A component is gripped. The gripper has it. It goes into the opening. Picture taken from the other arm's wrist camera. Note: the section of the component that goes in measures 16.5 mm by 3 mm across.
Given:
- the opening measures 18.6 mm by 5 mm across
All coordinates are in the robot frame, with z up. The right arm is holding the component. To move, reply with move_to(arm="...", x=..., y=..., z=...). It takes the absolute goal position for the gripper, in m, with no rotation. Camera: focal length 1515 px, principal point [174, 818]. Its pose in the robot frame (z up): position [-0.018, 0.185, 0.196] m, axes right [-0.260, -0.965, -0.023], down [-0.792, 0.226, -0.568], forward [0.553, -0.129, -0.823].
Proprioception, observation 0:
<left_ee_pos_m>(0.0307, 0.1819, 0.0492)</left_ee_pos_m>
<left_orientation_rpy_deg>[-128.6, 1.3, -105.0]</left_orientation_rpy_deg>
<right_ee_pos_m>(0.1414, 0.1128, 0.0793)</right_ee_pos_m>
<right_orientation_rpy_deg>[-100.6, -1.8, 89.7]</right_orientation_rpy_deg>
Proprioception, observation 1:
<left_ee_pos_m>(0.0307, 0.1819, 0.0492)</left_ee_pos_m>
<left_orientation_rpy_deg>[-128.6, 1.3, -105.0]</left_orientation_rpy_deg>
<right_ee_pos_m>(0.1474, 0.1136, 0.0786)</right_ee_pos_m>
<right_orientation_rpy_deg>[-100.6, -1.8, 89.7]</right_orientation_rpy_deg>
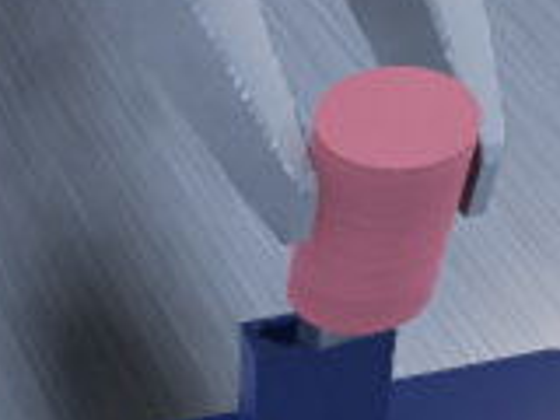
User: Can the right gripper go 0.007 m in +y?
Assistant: move_to(arm="right", x=0.1474, y=0.1206, z=0.0786)
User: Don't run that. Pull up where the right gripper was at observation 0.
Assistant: (0.1414, 0.1128, 0.0793)
